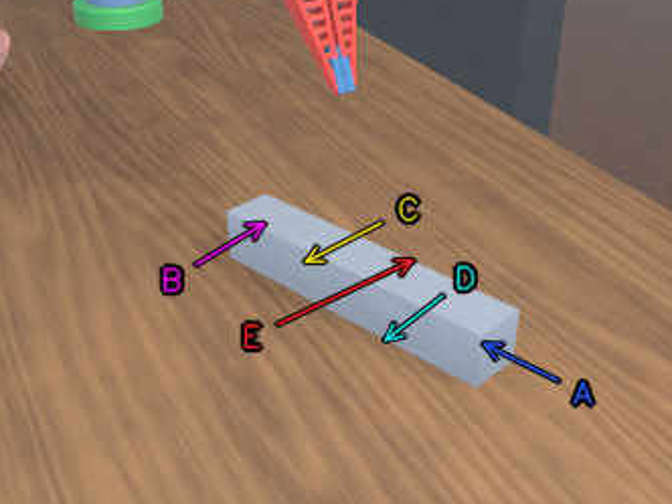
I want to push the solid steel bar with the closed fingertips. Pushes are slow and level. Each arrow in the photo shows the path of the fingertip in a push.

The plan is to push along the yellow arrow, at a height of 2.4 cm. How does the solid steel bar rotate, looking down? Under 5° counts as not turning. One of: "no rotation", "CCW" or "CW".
CCW
